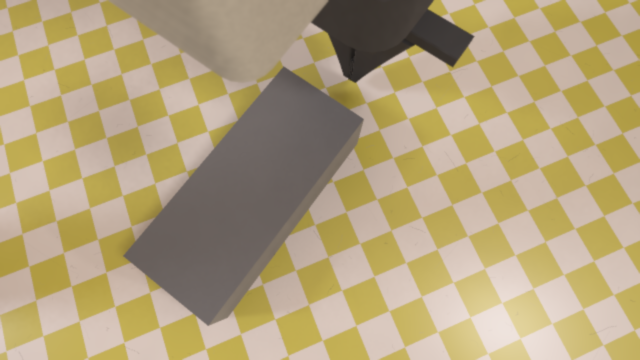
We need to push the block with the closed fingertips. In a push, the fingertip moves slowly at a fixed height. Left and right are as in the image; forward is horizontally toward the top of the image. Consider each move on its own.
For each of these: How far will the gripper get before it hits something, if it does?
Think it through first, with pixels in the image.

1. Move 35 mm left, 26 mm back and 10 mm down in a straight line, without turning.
Path of the gripper's tip: (352, 75) to (292, 123)
Height above the table: 12 mm to 2 mm
After 26 mm, a finger hits the block at (334, 99).
Answer: About 26 mm

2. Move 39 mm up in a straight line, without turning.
Path of the gripper's tip: (352, 75) to (359, 32)
Height above the table: 12 mm to 51 mm
Nothing is in the way.
Answer: All the way

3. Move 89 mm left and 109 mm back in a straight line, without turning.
Path of the gripper's tip: (352, 75) to (182, 268)
Height above the table: 12 mm to 12 mm
After 25 mm, a finger hits the block at (340, 104).
Answer: About 25 mm

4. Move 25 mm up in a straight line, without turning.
Path of the gripper's tip: (352, 75) to (356, 49)
Height above the table: 12 mm to 37 mm
Nothing is in the way.
Answer: All the way

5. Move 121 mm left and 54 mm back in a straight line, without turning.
Path of the gripper's tip: (352, 75) to (131, 164)
Height above the table: 12 mm to 12 mm
After 30 mm, a finger hits the block at (318, 90).
Answer: About 30 mm
